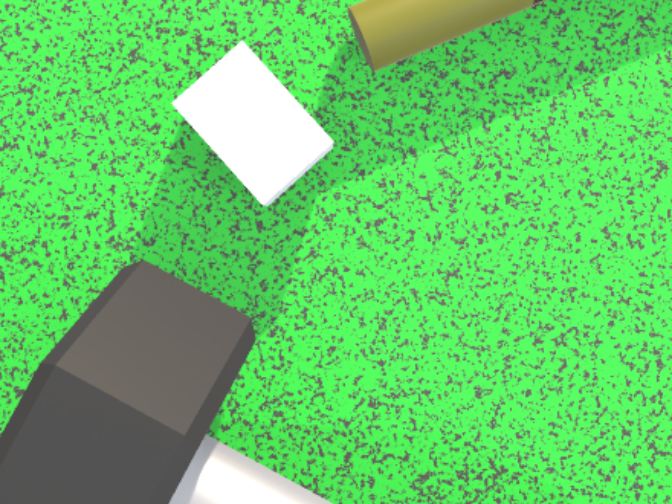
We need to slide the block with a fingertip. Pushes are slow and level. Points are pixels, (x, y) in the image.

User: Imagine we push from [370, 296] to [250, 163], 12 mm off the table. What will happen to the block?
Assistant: It slides, and turns clockwise by about 30° (seen from above).
